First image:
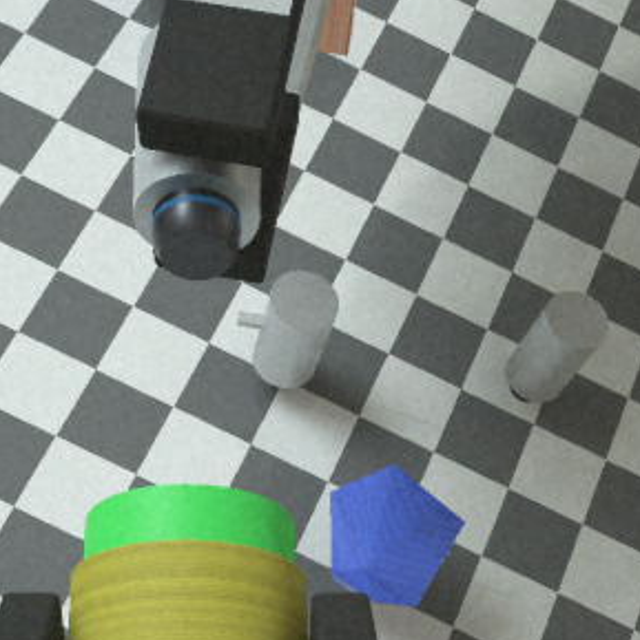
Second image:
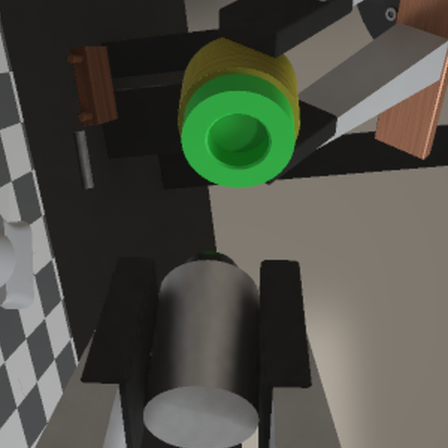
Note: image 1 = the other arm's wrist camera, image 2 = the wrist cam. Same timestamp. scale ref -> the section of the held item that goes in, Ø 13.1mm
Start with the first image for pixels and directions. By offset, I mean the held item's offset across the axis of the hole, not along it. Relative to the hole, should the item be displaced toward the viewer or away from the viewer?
Toward the viewer

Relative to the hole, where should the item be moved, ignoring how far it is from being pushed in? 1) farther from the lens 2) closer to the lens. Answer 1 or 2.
2
